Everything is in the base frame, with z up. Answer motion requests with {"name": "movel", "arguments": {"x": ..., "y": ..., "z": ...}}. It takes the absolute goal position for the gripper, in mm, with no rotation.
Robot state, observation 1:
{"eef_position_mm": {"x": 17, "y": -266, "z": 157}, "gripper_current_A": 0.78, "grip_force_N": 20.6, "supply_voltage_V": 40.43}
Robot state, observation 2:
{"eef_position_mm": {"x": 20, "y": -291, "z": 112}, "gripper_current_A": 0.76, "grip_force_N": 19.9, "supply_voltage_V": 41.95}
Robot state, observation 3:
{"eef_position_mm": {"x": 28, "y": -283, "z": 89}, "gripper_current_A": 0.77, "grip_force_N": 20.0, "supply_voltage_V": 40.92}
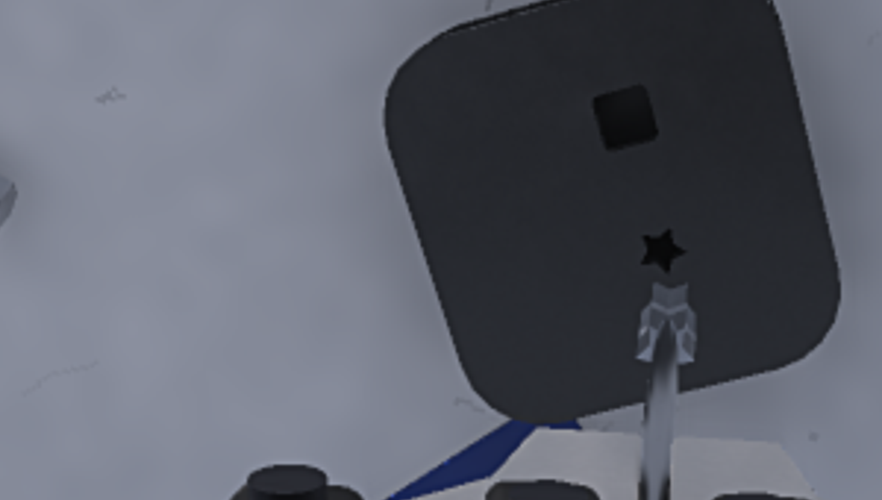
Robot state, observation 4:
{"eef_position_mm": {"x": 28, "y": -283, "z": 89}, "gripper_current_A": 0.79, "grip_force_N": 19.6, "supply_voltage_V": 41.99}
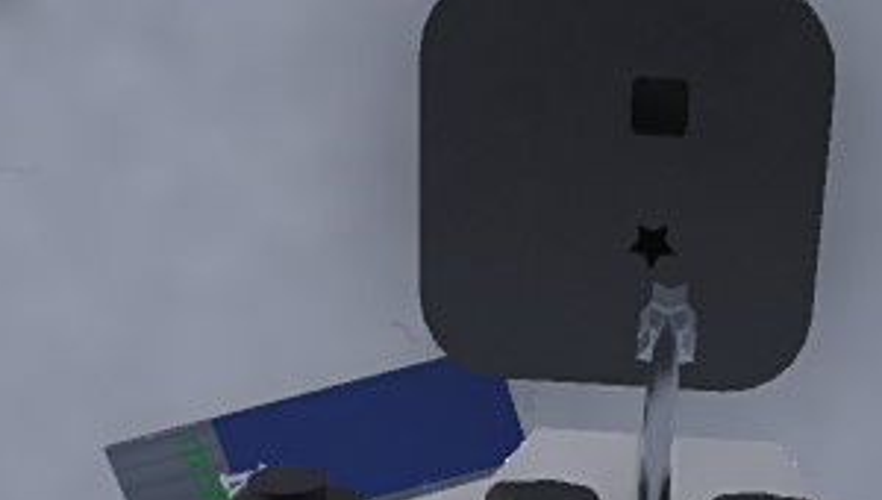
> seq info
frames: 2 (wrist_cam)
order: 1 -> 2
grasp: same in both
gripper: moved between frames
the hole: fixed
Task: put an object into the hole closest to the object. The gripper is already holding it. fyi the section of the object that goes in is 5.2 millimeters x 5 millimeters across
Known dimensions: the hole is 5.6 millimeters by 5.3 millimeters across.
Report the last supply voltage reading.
41.99 V
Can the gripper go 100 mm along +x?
{"name": "movel", "arguments": {"x": 128, "y": -283, "z": 89}}
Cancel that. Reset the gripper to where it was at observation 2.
{"name": "movel", "arguments": {"x": 20, "y": -291, "z": 112}}
